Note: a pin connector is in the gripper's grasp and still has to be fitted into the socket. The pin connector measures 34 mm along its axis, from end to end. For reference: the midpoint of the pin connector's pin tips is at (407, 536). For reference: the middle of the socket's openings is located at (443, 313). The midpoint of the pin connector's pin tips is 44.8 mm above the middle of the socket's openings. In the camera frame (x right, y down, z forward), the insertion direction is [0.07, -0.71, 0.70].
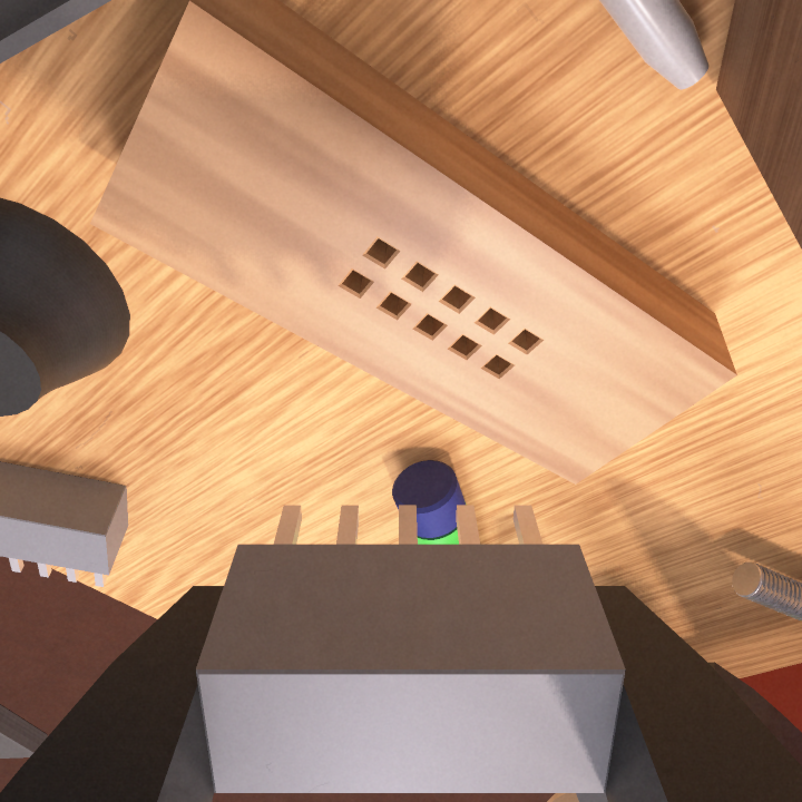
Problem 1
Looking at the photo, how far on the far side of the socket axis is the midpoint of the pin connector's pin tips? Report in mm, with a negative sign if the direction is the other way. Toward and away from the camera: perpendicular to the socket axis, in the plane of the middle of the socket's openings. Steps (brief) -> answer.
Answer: Leading end at (407, 536), socket at (443, 313)
Gap along the axis ≈ 44.8 mm
Pushed straight in, it lands at (422, 330)
Its miss has a component of 18.6 px to the far side
Scale that way ≈ 4.27 px/mm
Offset = 18.6 / 4.27 = 4.4 mm
Answer: +4.4
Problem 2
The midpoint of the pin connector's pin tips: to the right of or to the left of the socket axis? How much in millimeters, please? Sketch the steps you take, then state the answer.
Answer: Leading end at (407, 536), socket at (443, 313)
Gap along the axis ≈ 44.8 mm
Pushed straight in, it lands at (422, 330)
Its miss has a component of 19.7 px left
Scale that way ≈ 5.51 px/mm
Offset = 19.7 / 5.51 = 3.6 mm
Answer: left, 3.6 mm
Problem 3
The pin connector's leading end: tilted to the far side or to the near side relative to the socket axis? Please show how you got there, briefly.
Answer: If it were straight, the pin connector would be seen about 56° from end-on
It's seen about 35° from end-on
Its back end leans 56 - 35 = 21° to the near side, so its leading end points to the far side
Answer: far side
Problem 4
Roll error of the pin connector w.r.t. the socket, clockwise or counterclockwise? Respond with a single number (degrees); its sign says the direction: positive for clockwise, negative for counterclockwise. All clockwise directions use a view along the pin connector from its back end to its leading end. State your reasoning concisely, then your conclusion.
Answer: Across its leading end, its midline runs from (286, 536) to (528, 536)
Matched to the socket, that would run from (304, 475) to (502, 592)
So it's rolled about 35° counterclockwise
Answer: -35
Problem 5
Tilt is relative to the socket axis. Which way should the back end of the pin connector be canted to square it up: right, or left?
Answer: It should be canted left.
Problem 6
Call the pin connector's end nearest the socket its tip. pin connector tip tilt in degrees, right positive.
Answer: -3
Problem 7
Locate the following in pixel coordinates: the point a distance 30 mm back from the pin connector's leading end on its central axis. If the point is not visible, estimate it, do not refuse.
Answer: (409, 701)
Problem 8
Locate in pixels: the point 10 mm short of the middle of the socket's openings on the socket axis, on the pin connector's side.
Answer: (441, 350)
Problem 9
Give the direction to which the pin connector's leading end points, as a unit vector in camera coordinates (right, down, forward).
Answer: [0.00, -0.42, 0.91]
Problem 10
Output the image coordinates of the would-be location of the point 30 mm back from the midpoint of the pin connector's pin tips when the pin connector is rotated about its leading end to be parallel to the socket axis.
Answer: (391, 757)
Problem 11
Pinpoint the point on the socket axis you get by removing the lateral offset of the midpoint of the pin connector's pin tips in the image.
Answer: (434, 519)
